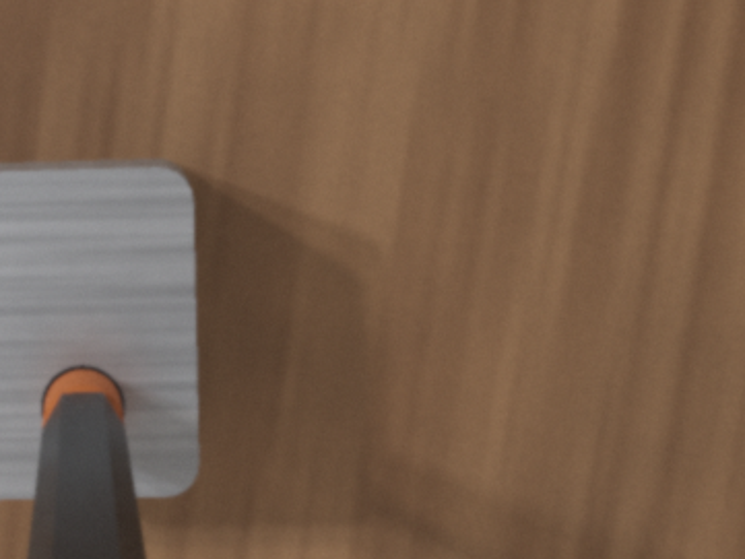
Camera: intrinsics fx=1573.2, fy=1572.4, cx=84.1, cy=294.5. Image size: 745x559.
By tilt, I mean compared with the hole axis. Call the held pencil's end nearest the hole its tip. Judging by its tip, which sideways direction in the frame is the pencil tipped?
Left
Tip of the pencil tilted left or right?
Left
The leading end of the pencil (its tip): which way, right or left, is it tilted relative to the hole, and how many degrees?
Left, 3°
